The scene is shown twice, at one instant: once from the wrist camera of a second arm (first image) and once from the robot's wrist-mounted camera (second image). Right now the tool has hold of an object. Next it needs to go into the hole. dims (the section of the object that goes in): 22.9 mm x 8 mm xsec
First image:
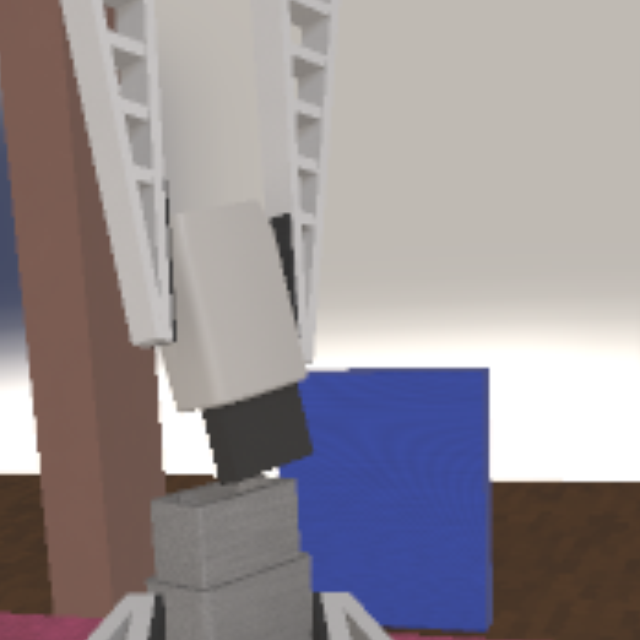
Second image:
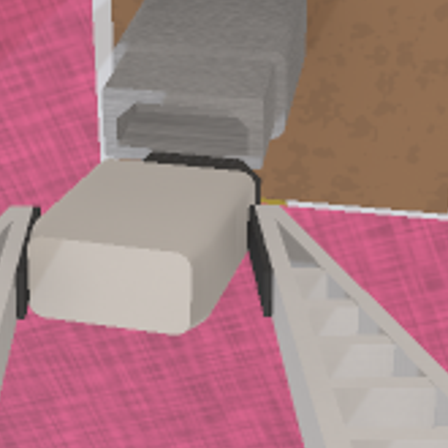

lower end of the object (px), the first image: (262, 470)
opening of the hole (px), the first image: (224, 489)
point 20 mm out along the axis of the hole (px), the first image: (217, 387)
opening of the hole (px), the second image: (182, 128)
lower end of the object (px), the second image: (197, 176)
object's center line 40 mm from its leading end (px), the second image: (128, 260)
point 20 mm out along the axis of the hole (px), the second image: (157, 184)
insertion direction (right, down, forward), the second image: [0.21, -0.50, 0.84]
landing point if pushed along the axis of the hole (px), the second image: (201, 166)
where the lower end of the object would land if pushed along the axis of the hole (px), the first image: (263, 489)
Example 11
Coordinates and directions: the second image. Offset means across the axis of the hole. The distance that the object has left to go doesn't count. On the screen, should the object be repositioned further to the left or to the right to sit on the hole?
It should be repositioned further to the left.
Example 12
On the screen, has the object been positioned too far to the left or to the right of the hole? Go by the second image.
It has been positioned too far to the right.
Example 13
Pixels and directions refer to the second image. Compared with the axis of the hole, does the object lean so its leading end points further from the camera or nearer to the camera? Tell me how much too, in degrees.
further, 9°
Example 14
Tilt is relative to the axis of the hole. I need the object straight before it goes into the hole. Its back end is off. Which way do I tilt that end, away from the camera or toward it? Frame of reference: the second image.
Away from the camera.
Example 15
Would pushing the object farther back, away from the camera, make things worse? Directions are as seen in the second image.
Yes
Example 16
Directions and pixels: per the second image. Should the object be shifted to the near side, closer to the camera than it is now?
Yes
